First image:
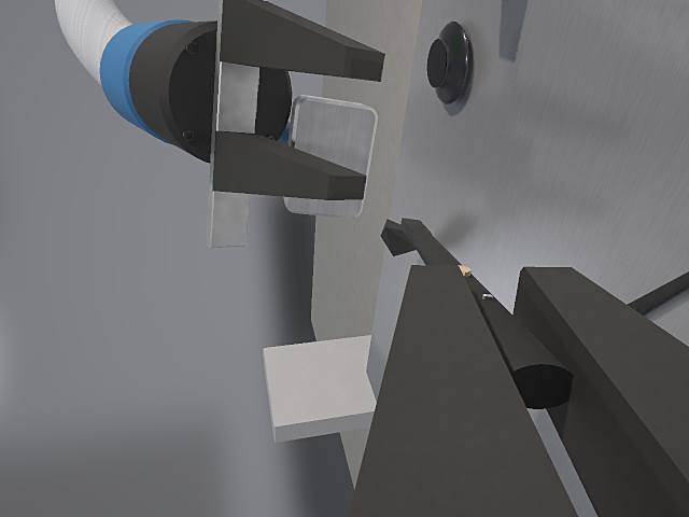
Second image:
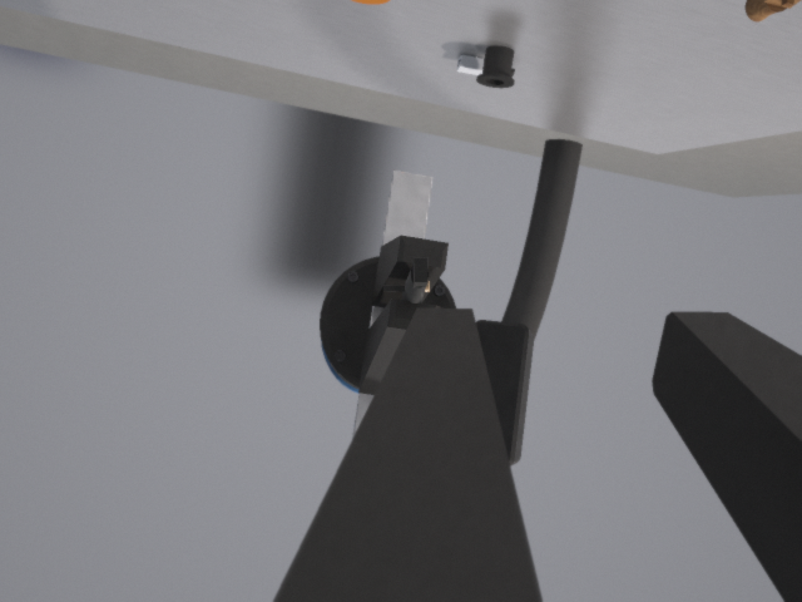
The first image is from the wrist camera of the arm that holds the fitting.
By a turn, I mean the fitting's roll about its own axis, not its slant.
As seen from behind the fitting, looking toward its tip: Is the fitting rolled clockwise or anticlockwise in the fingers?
clockwise
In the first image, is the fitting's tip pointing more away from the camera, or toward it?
away
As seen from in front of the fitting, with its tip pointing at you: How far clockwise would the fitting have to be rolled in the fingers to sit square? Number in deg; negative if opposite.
9.2
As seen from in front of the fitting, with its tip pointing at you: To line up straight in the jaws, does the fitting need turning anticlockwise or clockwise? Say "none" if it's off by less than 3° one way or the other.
clockwise
